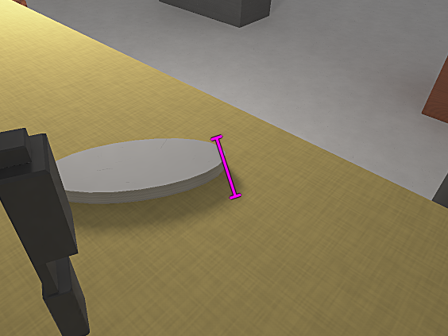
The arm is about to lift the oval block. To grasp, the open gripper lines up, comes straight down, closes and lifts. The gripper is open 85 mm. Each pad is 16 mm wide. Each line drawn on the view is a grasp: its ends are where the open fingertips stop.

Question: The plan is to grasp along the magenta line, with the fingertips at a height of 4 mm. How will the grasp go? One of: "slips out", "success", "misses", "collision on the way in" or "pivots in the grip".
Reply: slips out
